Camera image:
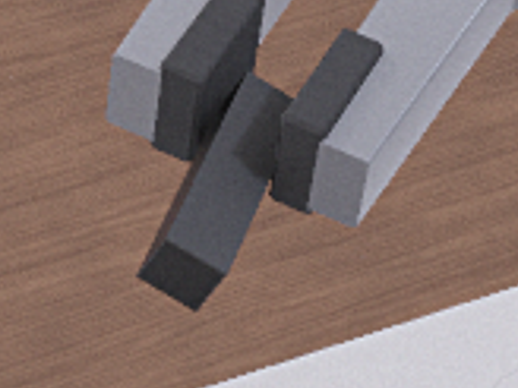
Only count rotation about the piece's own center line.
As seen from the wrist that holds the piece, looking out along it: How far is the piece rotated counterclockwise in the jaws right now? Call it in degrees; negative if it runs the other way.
20
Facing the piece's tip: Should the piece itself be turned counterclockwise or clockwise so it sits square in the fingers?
Counterclockwise
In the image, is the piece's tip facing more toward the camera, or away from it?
Toward
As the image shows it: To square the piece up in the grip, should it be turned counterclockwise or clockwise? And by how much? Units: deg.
Counterclockwise, 20°
